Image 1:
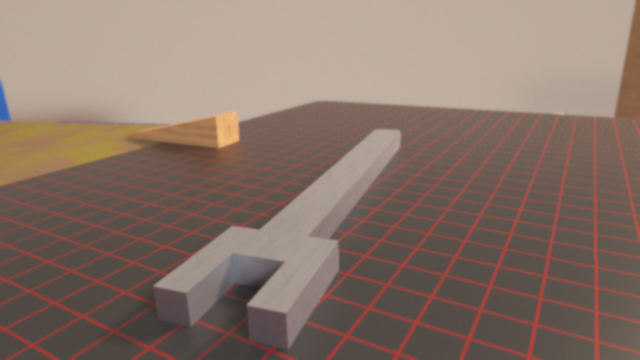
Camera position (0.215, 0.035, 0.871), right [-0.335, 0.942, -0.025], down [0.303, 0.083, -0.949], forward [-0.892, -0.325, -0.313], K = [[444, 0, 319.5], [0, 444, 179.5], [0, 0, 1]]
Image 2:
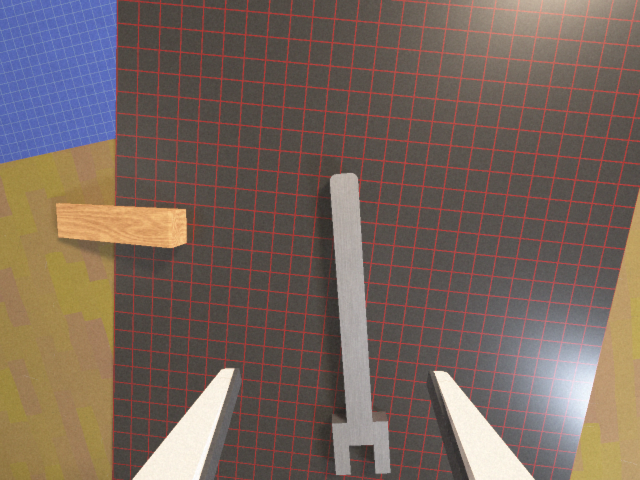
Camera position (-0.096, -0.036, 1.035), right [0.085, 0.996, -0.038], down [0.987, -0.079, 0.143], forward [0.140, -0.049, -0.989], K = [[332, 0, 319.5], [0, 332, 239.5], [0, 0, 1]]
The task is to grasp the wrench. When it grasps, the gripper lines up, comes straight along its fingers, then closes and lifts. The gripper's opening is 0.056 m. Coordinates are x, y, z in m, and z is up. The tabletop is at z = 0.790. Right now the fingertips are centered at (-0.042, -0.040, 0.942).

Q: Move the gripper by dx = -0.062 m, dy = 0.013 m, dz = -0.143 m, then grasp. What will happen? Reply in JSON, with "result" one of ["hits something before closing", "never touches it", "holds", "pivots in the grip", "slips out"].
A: {"result": "pivots in the grip"}
